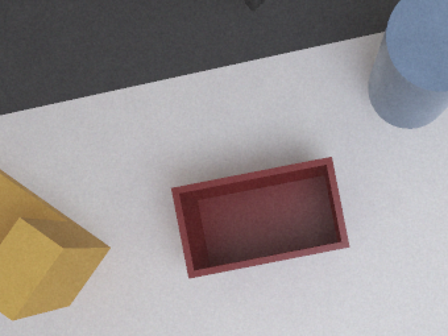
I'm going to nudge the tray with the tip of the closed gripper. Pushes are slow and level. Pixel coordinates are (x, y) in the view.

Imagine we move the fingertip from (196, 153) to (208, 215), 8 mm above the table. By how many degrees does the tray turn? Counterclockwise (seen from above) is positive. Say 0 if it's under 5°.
27
